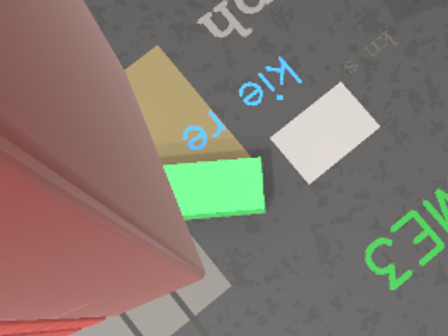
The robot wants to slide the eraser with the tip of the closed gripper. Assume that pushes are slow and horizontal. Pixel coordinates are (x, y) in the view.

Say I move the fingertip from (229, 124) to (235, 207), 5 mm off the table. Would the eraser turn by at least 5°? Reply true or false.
true
